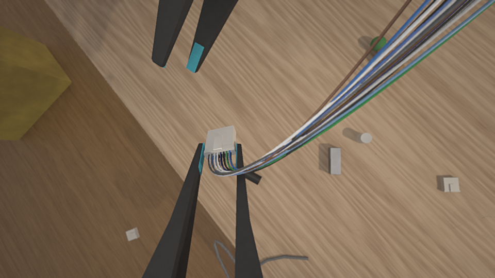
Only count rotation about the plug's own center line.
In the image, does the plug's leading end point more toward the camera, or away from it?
away
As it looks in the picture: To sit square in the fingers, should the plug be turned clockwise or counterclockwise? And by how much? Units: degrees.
clockwise, 18°
